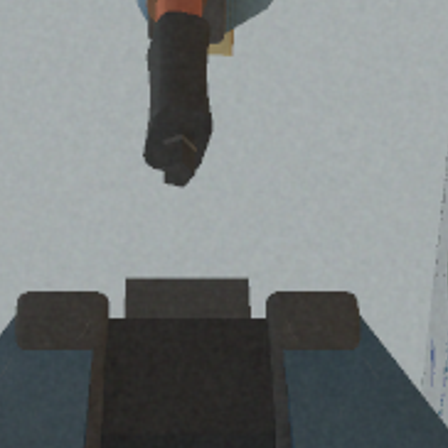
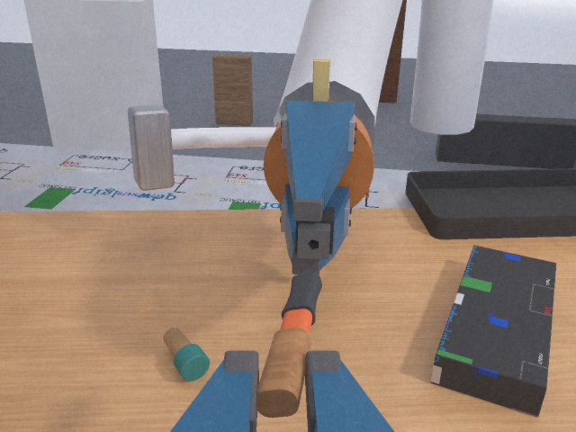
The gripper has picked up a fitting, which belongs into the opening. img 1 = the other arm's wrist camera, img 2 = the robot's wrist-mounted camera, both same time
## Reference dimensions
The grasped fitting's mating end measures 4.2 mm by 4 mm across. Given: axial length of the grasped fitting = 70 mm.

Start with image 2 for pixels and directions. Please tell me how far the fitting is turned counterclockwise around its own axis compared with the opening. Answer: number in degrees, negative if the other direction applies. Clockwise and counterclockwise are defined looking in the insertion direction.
+15
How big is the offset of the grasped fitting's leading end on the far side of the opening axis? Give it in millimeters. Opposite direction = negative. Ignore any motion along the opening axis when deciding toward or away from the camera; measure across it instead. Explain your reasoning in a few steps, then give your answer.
Image 2: tip at (309, 273), opening at (313, 244)
Image 1: tip at (177, 175), opening at (187, 325)
Let g be the gap along the axis, d the offset away from image 2's camera, and s the offset to the right in image 2
s ≈ -0.1 mm
In image 2 it looks 10.8 mm out along the axis: 0.42 g + 0.91 d = 10.8
In image 1 it looks 18.2 mm out along the axis: 0.66 g + 0.06 d - 0.75 s = 18.2
Solving: g = 27.5 mm, d = -0.8 mm
Answer: -0.8
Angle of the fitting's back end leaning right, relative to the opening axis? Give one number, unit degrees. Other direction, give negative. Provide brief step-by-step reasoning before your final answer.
Tip at (309, 273)
50 mm back along its center line: (288, 356)
If it were straight, that would be at (298, 356)
The difference has a component of 10.1 px left
At about 3.53 px/mm, that's 10.1 / 3.53 = 2.9 mm
Its back end leans asin(2.9 / 50) = 3° that way, so its tip points right
Answer: -3
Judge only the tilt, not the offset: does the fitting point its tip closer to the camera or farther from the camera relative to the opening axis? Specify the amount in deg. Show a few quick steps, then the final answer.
If it were straight, the fitting would be seen about 28° from end-on
It's seen about 29° from end-on
Its back end leans 29 - 28 = 1° farther from the camera, so its tip points closer to the camera
Answer: 1 deg closer
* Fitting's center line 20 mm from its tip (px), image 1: (178, 82)
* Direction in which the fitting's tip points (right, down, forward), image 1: [0.00, 0.54, -0.84]
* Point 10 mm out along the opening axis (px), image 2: (312, 255)
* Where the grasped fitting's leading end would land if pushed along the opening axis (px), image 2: (313, 242)
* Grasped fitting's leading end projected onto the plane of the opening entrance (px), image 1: (177, 325)
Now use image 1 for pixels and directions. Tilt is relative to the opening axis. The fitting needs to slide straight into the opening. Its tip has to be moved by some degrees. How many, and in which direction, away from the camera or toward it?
3 degrees, toward the camera.
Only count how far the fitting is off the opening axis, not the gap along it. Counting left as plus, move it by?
-1.0 mm
